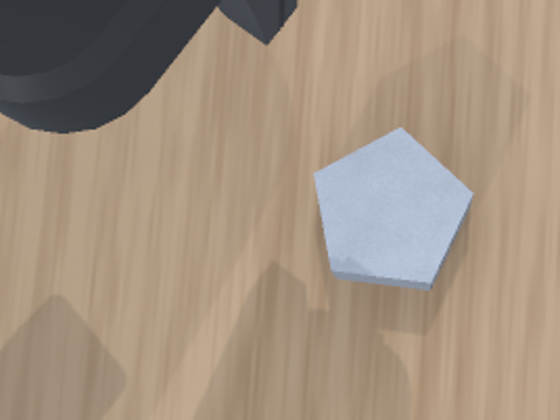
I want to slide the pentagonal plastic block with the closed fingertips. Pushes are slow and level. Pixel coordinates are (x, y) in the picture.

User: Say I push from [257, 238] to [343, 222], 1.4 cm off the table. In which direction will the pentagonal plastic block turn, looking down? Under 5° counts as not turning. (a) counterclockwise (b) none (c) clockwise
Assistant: b
